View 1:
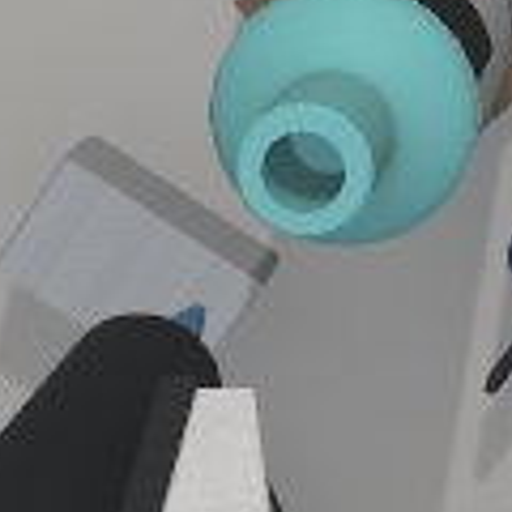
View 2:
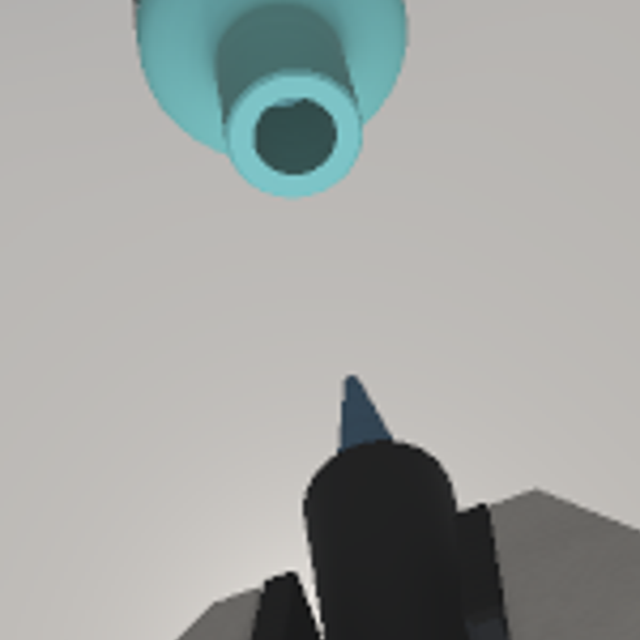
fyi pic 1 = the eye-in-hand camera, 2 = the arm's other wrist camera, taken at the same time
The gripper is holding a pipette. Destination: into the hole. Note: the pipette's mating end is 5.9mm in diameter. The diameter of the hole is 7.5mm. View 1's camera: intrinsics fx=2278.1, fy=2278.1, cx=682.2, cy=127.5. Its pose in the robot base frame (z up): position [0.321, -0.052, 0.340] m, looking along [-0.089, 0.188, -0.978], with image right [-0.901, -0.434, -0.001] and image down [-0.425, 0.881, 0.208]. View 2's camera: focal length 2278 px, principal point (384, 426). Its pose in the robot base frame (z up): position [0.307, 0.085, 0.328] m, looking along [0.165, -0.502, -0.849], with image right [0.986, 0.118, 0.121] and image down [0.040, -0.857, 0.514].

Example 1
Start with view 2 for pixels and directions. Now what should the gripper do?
It's lined up and straight, so push it straight in.
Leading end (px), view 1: (197, 311)
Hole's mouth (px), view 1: (303, 172)
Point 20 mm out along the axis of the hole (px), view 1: (262, 228)
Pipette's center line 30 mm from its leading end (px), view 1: (89, 464)
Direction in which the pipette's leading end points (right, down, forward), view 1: [0.00, -0.22, 0.98]
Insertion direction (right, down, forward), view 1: [0.00, -0.21, 0.98]
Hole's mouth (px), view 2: (295, 136)
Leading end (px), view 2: (351, 382)
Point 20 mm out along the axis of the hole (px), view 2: (316, 235)
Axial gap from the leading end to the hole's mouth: 44.1 mm
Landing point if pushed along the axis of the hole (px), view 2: (298, 136)
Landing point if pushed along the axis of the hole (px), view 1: (300, 170)
